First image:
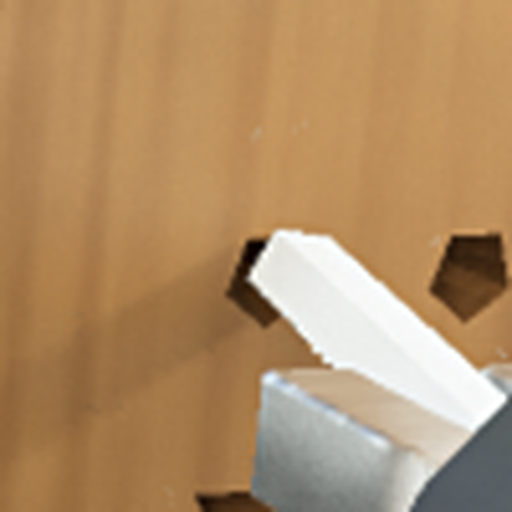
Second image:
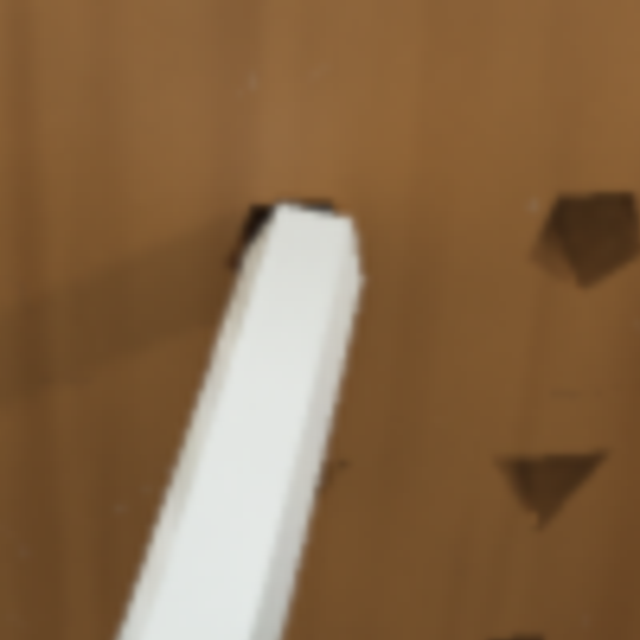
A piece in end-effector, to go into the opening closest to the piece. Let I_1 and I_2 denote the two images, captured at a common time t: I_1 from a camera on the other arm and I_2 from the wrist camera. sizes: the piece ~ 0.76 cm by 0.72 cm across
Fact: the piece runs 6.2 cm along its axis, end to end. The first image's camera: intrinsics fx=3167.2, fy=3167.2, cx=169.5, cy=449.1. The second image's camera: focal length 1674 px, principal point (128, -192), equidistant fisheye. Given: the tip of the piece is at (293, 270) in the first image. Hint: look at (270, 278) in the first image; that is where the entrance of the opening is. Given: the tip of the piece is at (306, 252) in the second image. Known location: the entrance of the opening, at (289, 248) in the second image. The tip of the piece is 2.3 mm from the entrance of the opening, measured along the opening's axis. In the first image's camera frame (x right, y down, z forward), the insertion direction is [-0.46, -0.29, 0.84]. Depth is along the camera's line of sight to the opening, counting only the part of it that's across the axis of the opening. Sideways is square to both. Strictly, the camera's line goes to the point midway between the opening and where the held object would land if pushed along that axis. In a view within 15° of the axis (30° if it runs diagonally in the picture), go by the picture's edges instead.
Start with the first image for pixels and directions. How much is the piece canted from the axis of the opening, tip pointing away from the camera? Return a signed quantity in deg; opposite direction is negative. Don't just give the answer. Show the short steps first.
If it were straight, the piece would be seen about 33° from end-on
It's seen about 22° from end-on
Its back end leans 33 - 22 = 11° nearer to the camera, so its tip points further from the camera
So: 11
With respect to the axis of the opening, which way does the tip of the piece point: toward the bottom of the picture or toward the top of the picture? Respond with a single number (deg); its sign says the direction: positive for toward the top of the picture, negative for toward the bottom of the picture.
7
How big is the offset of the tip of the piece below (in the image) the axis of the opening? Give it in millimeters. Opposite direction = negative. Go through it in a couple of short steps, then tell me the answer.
Tip at (293, 270), opening at (270, 278)
Gap along the axis ≈ 2.3 mm
Pushed straight in, it lands at (280, 264)
Its miss has a component of 17.1 px toward the top of the picture
Scale that way ≈ 11.82 px/mm
Offset = 17.1 / 11.82 = 1.4 mm
So: -1.4
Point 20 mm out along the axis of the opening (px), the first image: (393, 339)
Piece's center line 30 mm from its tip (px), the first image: (401, 375)
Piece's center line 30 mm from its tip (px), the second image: (214, 585)
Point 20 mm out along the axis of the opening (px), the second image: (319, 445)
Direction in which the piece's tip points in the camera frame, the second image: [0.24, -0.34, 0.91]
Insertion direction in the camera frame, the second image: [0.00, -0.32, 0.95]
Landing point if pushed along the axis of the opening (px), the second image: (303, 233)
